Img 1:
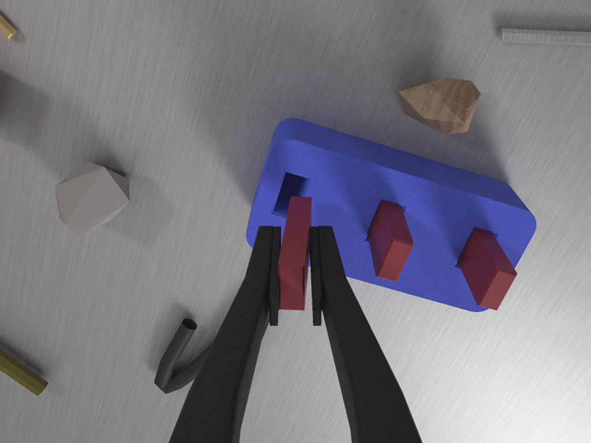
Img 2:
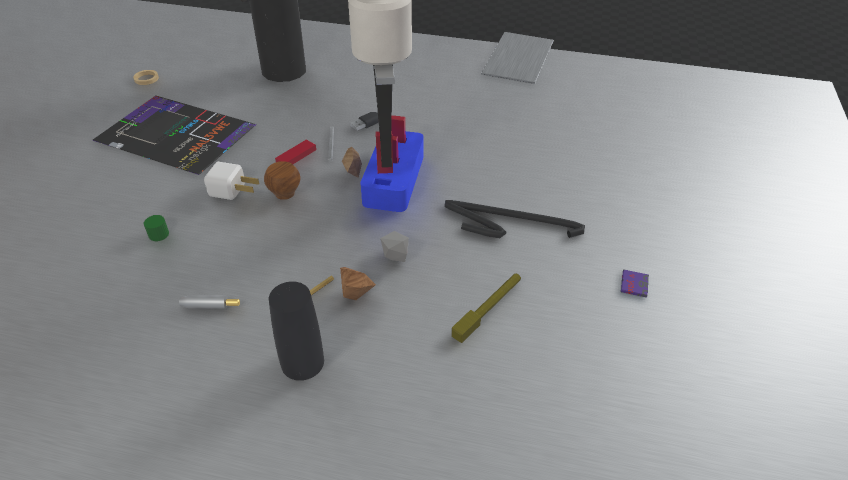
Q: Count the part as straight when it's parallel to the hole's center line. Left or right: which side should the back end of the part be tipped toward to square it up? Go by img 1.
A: Right
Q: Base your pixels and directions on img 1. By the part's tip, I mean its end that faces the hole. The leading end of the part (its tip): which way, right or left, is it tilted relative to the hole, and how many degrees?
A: Right, 3°
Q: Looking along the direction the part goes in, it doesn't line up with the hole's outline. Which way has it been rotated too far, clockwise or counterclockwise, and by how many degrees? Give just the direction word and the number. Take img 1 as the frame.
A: counterclockwise 17
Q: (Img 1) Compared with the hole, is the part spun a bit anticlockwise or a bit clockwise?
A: anticlockwise
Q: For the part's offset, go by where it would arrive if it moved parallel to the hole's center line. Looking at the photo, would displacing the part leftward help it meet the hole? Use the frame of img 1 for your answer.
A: Yes
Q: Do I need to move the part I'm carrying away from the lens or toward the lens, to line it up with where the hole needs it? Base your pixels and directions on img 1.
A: I need to move it toward the lens.
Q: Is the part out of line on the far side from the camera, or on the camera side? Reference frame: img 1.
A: On the far side from the camera, 3.2 mm.
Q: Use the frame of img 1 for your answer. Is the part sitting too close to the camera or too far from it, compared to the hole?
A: Too far
